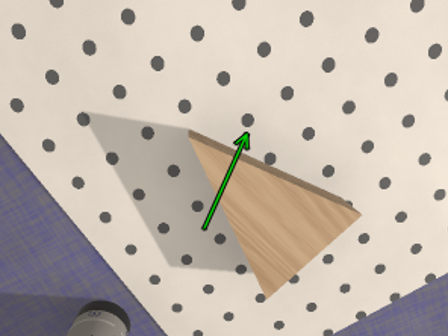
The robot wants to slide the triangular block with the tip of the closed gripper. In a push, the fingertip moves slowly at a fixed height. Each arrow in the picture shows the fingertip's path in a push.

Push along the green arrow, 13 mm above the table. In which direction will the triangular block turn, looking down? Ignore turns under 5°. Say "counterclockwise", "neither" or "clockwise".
clockwise
